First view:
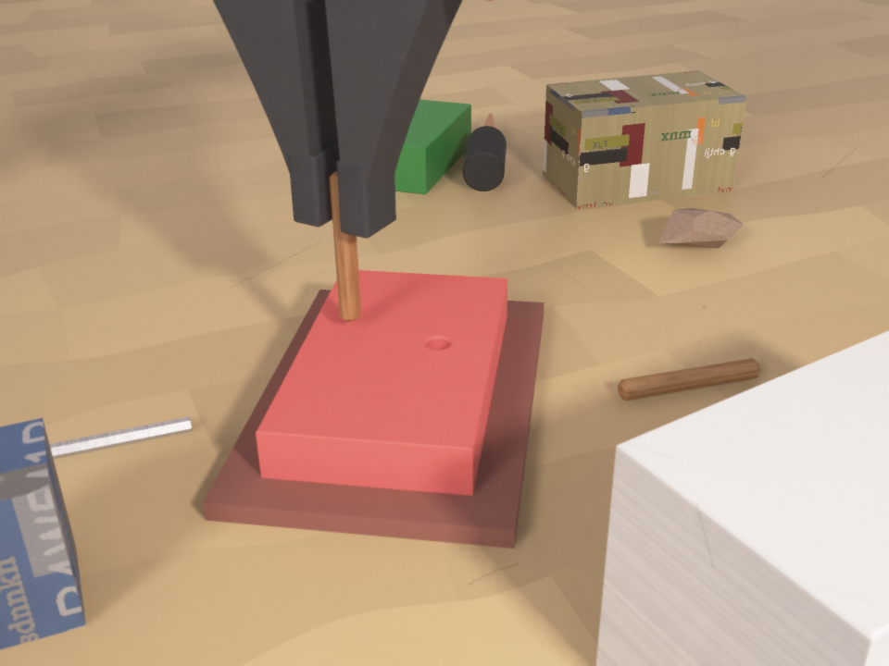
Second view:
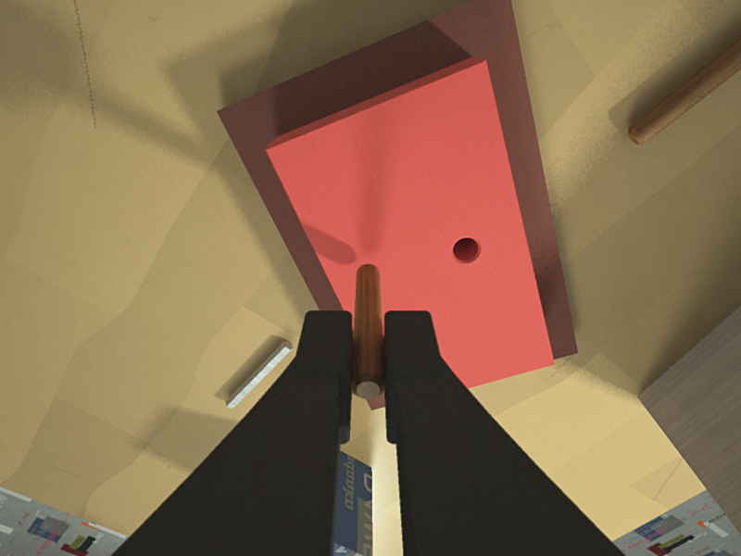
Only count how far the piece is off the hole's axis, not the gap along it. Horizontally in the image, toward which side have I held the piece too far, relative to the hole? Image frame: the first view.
The left.
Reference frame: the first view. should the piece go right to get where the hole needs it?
yes
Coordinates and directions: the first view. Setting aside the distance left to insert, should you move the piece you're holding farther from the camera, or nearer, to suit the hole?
Nearer
